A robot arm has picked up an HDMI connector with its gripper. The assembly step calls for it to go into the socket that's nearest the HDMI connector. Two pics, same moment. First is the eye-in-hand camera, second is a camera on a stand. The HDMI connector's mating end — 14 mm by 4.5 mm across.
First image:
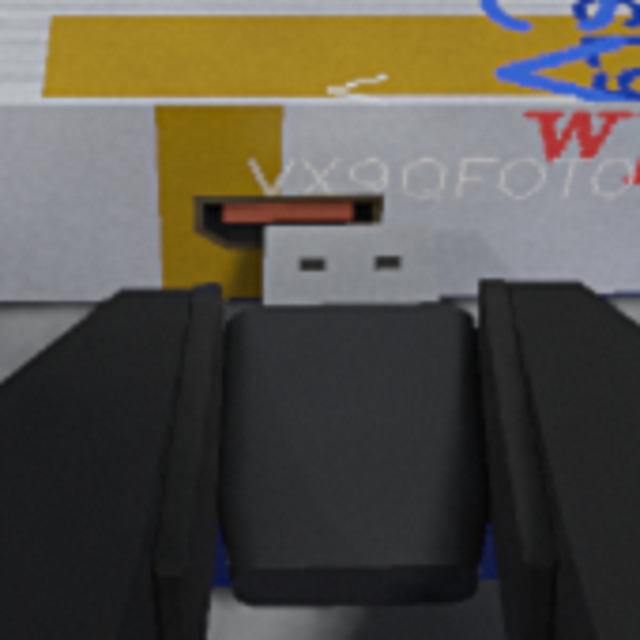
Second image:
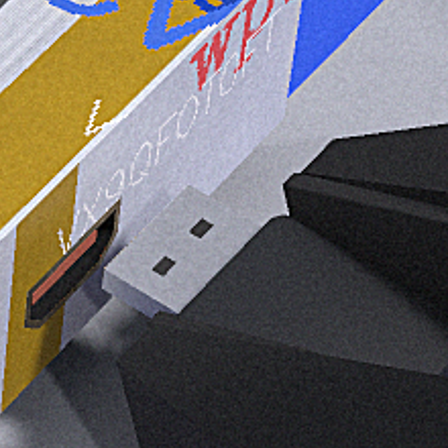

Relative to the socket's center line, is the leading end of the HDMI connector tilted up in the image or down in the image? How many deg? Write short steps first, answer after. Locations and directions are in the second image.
Leading end at (142, 241)
20 mm back along its center line: (319, 346)
If it were straight, that would be at (326, 330)
The difference has a component of 17.4 px down in the image
At about 10.83 px/mm, that's 17.4 / 10.83 = 1.6 mm
Its back end leans asin(1.6 / 20) = 5° that way, so its leading end points up in the image
=> 5° up

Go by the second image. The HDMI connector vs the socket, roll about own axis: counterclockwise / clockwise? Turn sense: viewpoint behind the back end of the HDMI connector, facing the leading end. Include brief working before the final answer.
Across its leading end, its midline runs from (100, 283) to (184, 199)
Matched to the socket, that would run from (100, 280) to (184, 202)
So it's rolled about 4° counterclockwise
=> counterclockwise

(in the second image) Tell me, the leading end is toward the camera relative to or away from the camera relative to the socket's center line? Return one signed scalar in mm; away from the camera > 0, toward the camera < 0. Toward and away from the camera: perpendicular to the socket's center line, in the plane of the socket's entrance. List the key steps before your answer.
The second image: leading end at (142, 241), socket at (72, 270)
The first image: leading end at (349, 239), socket at (288, 222)
Let g be the gap along the axis, d the offset away from the second image's camera, and s the offset downward in the second image
s ≈ -5.5 mm
In the second image it looks 4.7 mm out along the axis: 0.94 g + 0.35 d = 4.7
In the first image it looks 5.1 mm across the axis (right is positive): 0.65 d - 0.76 s = 5.1
Solving: g = 4.5 mm, d = 1.4 mm
=> 1.4
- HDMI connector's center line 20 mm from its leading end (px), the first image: (353, 447)
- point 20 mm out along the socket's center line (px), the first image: (296, 410)
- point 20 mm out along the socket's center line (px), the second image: (253, 360)
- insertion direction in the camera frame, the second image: [-0.82, -0.42, 0.40]
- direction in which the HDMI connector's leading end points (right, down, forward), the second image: [-0.79, -0.49, 0.37]
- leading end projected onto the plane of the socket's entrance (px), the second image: (102, 221)
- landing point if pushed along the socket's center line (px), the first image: (346, 200)
